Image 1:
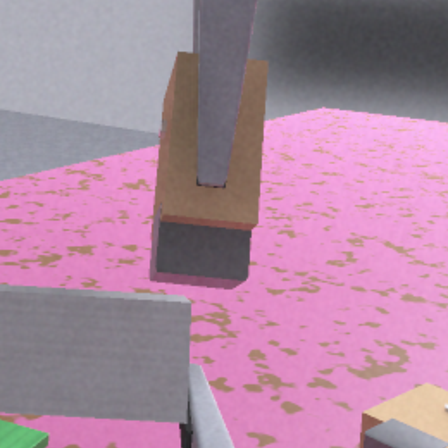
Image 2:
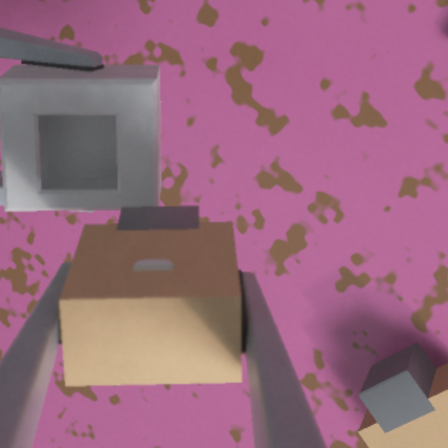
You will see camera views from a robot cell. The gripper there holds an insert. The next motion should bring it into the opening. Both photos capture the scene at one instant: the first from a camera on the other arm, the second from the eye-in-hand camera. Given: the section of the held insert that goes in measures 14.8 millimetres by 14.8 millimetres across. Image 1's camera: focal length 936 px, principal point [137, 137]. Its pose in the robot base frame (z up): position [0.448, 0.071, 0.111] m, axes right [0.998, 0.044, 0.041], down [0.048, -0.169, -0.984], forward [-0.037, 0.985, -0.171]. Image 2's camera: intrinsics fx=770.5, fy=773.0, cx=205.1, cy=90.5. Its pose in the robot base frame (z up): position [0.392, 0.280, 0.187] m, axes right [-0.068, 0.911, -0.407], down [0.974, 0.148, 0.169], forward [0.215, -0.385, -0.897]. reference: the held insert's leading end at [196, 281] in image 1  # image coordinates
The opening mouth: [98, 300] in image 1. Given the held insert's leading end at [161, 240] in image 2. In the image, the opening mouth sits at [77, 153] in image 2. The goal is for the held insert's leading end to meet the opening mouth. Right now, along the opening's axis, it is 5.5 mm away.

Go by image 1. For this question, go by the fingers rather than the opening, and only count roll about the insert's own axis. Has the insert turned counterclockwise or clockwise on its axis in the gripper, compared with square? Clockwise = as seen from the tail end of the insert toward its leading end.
Counterclockwise
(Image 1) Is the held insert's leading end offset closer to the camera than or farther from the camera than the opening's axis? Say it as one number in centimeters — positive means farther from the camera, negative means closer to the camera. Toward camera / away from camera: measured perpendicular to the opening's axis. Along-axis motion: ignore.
+1.7
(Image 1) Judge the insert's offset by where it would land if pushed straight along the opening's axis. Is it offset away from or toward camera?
Away
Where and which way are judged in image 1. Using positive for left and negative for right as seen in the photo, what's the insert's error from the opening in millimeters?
-15 mm
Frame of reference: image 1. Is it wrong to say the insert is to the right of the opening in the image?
No
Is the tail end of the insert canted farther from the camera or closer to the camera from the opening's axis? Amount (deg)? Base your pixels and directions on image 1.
0°
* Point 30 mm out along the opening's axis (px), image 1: [111, 103]
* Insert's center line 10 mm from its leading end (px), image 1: [200, 221]
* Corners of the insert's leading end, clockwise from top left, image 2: [123, 207], [197, 205], [198, 272], [126, 273]
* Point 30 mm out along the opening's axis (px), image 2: [50, 210]
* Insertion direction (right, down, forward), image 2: [-0.02, -0.22, 0.98]
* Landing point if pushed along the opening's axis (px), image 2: [162, 229]
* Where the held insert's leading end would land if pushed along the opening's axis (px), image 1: [194, 315]
